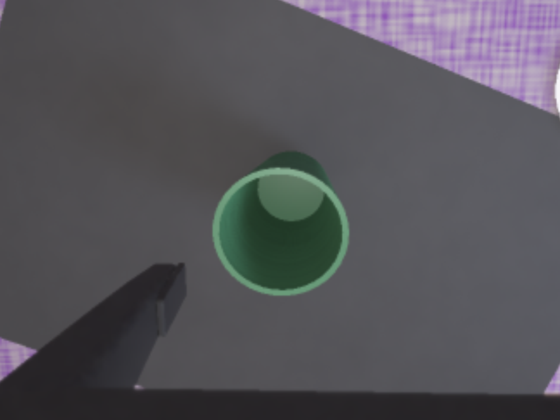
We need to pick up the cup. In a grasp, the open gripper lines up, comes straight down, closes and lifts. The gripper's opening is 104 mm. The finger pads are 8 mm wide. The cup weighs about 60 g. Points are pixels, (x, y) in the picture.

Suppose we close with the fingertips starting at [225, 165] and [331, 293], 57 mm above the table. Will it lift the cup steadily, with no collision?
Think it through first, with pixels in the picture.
Way in: clear.
The fingers overlap it by 27 mm from their tips.
Width at the pads: 71 mm
Once gripped, the pads press on it about 10° from head-on.
Weight: about 60 g
Center of mass: [287, 206], 9 mm horizontally from the middle of where it's gripped
The pads can hold that.
Answer: Yes
